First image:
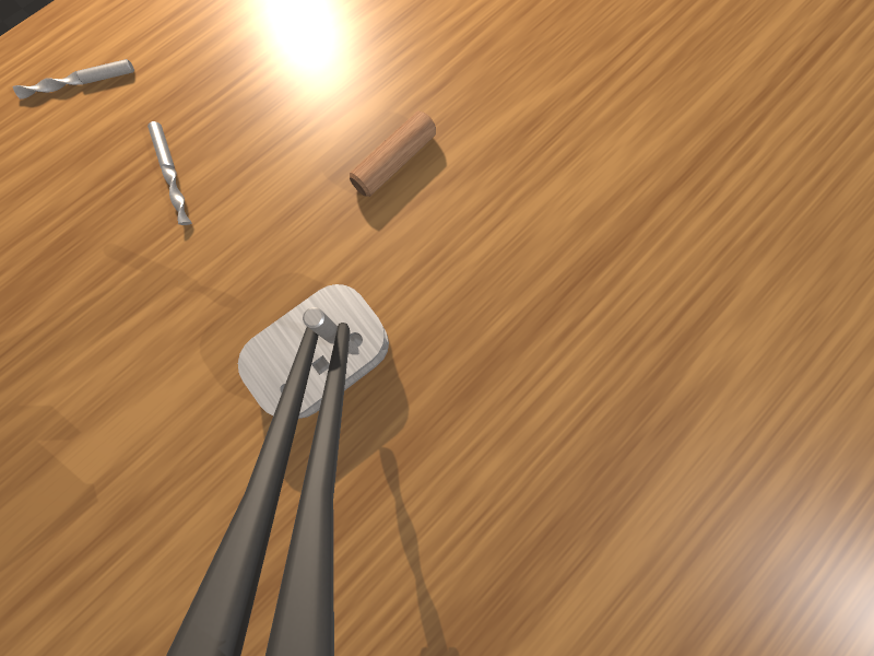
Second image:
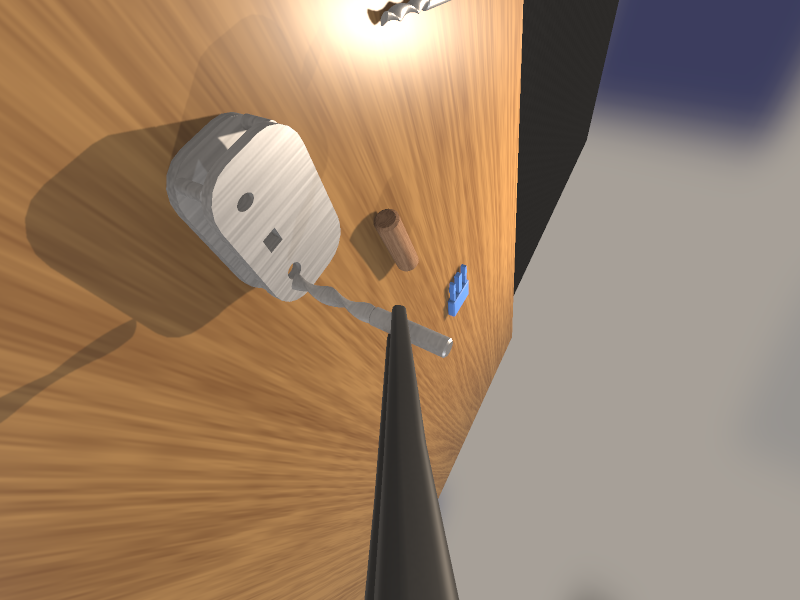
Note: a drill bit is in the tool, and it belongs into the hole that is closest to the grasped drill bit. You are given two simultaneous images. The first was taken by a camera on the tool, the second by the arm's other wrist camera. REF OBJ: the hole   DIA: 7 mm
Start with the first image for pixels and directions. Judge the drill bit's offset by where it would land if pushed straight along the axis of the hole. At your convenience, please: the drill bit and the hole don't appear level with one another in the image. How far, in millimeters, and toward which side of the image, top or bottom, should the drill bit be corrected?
Toward the top, 6 mm
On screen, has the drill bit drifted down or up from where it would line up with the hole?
Down
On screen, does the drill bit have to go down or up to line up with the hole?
Up
